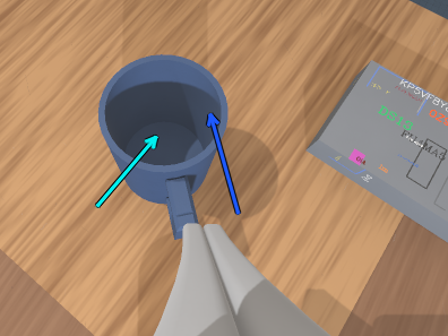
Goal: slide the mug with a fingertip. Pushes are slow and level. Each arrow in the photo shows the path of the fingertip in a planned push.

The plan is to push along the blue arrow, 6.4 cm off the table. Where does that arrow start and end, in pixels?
From (238, 212) to (210, 115)

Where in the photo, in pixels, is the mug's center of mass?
(165, 151)

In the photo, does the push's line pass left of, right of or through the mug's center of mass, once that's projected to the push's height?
Right of it

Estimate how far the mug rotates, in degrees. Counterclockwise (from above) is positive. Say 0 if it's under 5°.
29
